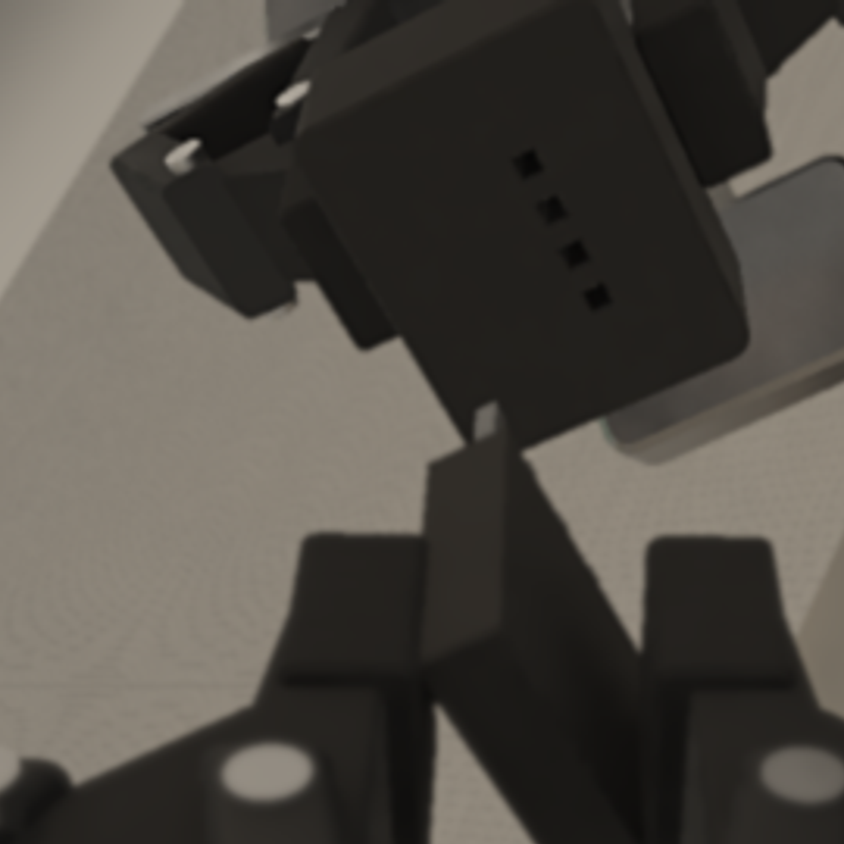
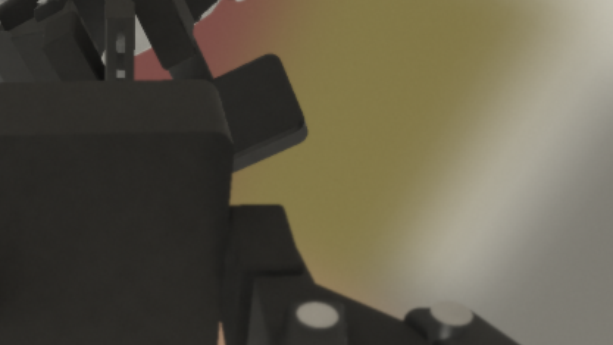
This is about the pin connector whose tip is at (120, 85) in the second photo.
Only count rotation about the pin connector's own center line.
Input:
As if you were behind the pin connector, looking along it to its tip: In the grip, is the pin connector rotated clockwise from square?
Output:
No
